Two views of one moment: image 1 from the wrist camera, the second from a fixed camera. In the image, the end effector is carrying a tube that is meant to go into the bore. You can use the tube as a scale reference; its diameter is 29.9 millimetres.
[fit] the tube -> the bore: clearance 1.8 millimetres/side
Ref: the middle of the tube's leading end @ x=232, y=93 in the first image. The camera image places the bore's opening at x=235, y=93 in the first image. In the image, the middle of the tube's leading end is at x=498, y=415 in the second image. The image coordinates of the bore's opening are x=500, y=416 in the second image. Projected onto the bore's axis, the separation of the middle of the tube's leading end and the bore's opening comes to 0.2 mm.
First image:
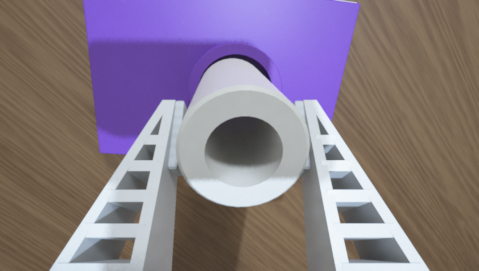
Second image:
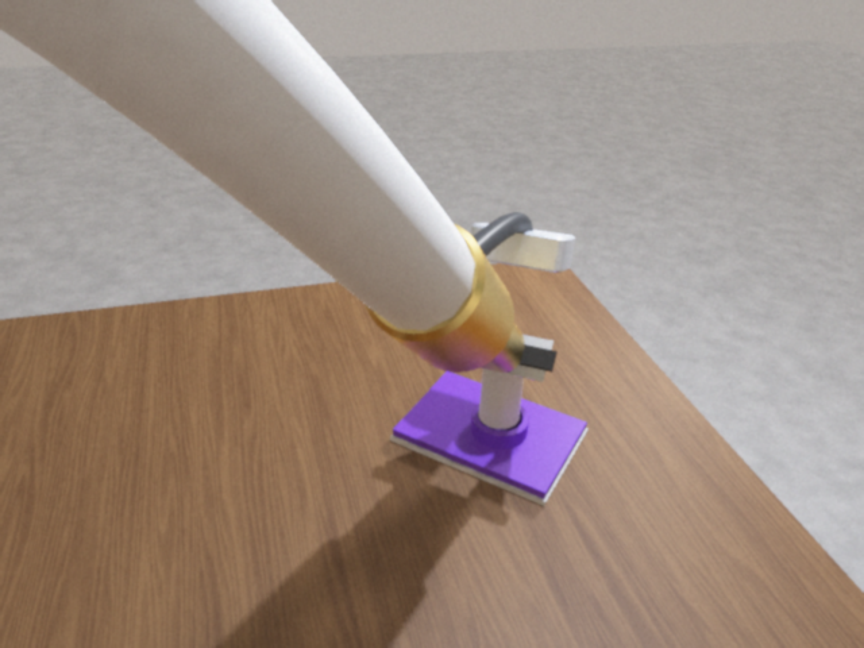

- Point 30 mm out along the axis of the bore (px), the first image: x=240, y=111
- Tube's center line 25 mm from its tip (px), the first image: x=235, y=108
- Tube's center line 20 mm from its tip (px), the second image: x=501, y=394
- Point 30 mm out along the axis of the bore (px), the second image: x=504, y=384
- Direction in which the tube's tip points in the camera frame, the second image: [-0.03, 0.83, 0.55]
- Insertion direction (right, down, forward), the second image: [-0.03, 0.83, 0.55]
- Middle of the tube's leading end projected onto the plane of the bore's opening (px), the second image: x=498, y=415
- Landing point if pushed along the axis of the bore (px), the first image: x=232, y=93
